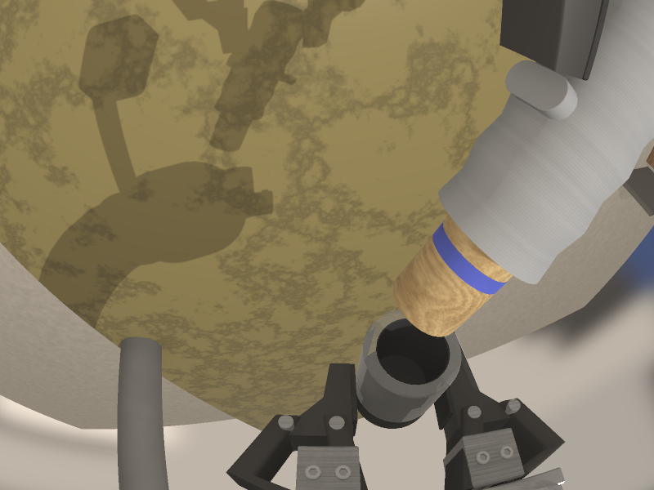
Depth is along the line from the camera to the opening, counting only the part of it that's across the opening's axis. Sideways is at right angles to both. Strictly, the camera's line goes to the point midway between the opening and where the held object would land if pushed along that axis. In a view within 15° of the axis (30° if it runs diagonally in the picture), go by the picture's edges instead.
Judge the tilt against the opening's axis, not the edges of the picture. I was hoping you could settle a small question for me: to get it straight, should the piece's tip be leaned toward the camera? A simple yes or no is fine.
No

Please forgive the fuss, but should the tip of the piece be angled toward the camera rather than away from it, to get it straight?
No

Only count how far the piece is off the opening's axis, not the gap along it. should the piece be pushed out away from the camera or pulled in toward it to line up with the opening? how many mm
pulled in toward the camera, 0.9 mm

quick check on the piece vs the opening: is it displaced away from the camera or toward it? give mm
away from the camera, 0.9 mm

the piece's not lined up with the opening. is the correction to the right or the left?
to the right

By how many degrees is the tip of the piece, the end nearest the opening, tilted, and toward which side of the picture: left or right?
18° to the left

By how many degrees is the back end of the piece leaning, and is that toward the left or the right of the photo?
18°, toward the right.
